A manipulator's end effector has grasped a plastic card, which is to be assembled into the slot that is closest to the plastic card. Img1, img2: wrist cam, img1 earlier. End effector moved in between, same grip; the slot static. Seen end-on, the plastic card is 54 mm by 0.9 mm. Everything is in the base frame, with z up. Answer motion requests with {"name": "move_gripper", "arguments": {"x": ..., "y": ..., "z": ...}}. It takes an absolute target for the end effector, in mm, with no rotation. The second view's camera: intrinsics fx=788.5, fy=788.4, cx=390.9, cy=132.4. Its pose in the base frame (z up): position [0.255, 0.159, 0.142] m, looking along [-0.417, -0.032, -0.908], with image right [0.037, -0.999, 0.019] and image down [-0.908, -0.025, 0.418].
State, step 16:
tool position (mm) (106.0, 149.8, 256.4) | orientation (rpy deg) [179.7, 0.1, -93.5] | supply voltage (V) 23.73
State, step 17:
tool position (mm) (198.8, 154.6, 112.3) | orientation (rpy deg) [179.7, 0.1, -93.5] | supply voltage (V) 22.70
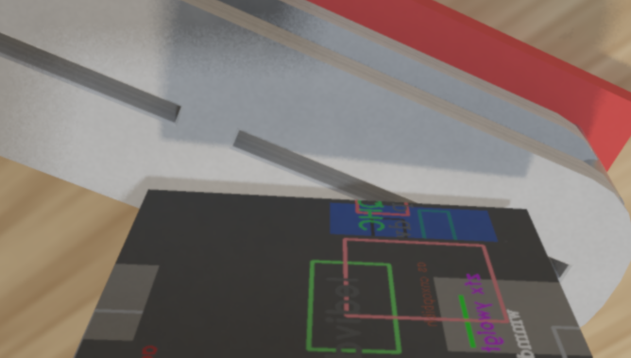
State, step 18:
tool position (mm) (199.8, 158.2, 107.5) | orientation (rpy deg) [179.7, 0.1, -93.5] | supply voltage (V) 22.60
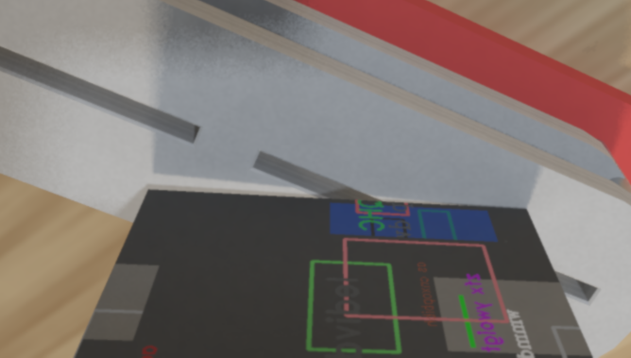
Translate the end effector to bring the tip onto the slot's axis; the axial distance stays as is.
{"name": "move_gripper", "arguments": {"x": 194.2, "y": 144.8, "z": 107.5}}
